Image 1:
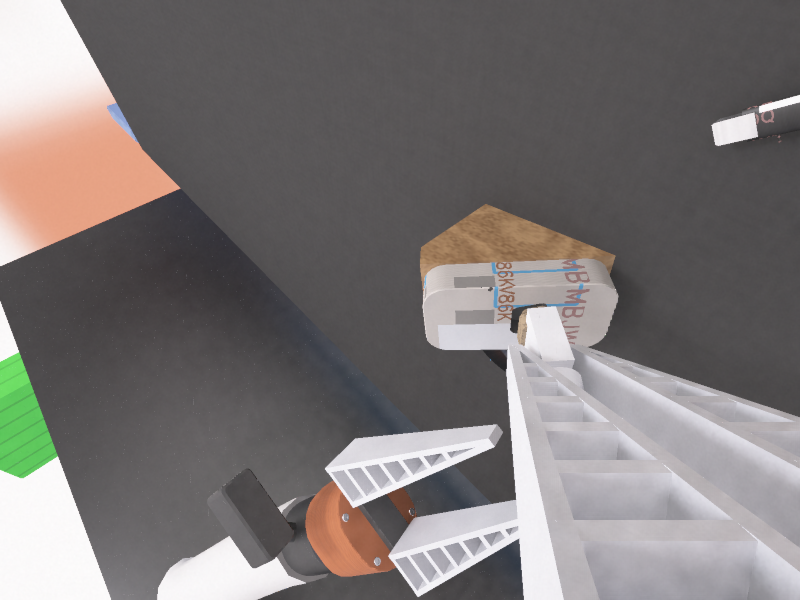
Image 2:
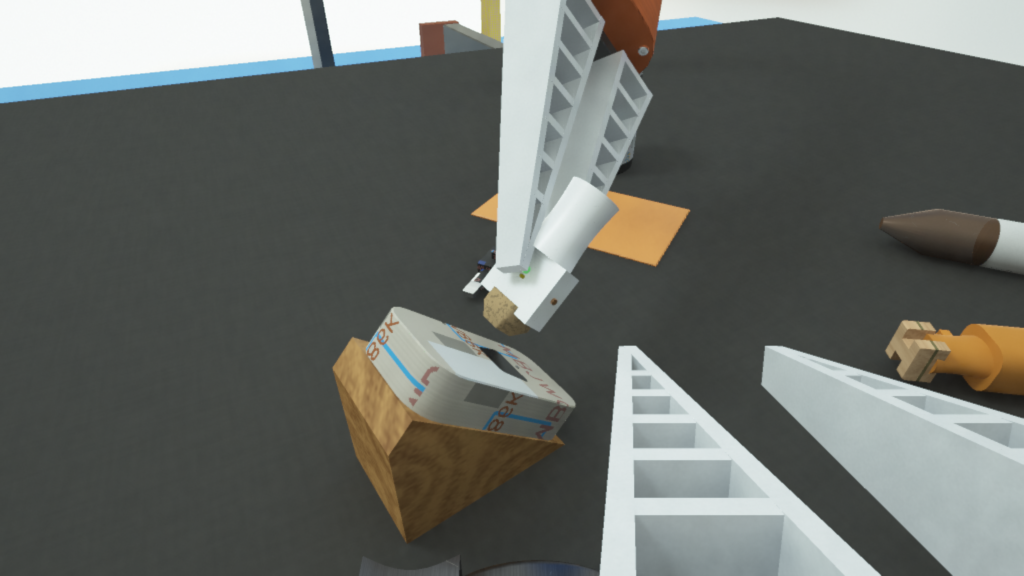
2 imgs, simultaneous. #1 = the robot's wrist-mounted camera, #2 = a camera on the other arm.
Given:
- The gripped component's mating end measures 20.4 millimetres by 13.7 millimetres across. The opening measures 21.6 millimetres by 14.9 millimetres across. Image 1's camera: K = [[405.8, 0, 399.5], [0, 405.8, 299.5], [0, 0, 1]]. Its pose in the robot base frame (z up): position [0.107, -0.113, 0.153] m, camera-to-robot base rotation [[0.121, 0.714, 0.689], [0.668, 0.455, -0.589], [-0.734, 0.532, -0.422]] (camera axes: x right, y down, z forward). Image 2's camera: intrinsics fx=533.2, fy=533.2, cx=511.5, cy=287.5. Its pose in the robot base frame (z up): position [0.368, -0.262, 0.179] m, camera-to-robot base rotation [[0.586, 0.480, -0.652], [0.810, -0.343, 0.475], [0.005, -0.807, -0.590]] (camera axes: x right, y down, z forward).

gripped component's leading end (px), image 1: (532, 316)
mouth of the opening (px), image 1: (527, 320)
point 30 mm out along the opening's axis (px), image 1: (538, 375)
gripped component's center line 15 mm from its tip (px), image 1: (540, 345)
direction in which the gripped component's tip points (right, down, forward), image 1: [0.01, -0.71, 0.70]
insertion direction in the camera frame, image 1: [0.08, -0.70, 0.71]
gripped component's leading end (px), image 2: (495, 324)
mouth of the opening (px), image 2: (501, 362)
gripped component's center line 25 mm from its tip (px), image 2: (534, 274)
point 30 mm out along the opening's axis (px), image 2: (546, 297)
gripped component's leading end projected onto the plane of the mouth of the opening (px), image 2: (482, 344)
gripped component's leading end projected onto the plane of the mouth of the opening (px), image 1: (529, 301)
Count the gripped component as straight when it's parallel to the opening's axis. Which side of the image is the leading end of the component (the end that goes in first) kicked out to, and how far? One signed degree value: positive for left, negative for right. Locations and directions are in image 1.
3°
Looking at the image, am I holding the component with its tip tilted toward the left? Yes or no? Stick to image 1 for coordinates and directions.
Yes
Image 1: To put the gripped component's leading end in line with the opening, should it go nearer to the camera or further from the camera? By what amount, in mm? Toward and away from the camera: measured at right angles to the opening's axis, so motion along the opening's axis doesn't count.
12.2 mm further
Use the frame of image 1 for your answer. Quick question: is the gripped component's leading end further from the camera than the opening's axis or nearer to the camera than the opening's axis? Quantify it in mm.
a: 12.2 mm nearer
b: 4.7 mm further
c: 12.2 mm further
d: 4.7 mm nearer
a
